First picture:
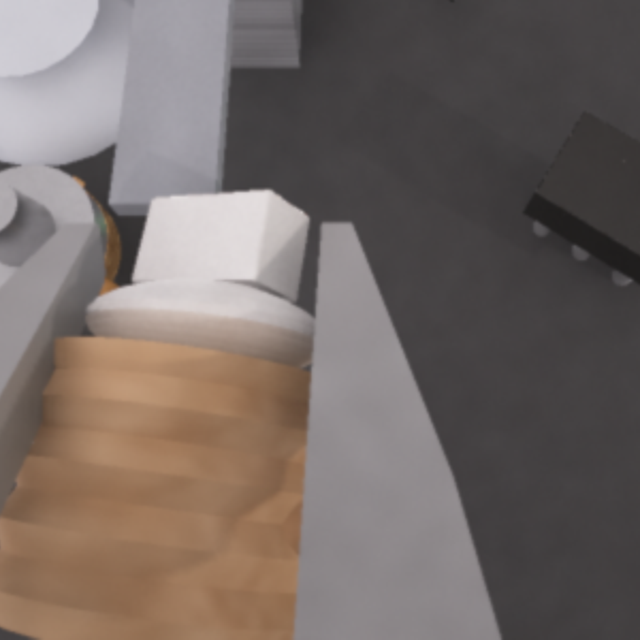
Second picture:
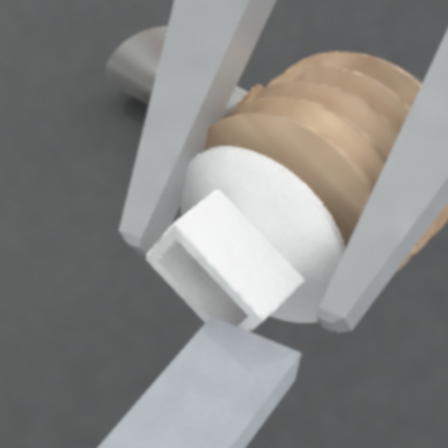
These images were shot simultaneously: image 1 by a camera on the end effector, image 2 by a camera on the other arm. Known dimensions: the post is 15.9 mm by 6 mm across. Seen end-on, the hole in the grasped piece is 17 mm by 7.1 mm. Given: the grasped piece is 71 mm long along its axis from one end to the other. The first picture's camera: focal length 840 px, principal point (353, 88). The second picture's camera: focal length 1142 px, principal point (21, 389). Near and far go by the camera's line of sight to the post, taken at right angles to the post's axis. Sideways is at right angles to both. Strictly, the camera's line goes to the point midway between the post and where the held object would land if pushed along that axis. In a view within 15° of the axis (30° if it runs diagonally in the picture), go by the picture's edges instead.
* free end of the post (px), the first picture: (165, 209)
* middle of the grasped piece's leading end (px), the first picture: (230, 207)
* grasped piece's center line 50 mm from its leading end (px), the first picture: (149, 605)
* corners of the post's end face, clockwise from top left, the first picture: (108, 204), (214, 204), (219, 215), (118, 215)
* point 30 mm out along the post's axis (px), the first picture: (144, 419)
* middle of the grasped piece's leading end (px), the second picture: (201, 287)
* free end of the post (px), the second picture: (252, 348)
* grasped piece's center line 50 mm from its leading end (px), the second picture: (357, 154)
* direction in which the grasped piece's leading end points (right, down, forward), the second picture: [-0.66, 0.54, -0.52]
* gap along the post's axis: 2 mm
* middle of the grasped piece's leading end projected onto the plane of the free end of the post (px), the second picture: (197, 293)
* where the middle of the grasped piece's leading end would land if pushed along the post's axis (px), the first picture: (231, 197)
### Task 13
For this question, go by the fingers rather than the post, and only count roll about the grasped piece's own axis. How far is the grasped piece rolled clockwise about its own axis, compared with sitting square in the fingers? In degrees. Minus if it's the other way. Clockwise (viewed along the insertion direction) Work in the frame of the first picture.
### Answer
-28
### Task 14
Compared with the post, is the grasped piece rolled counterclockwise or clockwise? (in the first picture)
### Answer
counterclockwise
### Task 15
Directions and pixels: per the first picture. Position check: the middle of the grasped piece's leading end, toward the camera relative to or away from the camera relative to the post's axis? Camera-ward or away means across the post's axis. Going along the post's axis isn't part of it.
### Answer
toward
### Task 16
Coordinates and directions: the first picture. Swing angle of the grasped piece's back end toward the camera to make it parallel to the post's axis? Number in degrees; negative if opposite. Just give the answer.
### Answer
-1
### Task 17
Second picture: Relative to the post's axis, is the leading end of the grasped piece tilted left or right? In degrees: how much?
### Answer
left, 6°
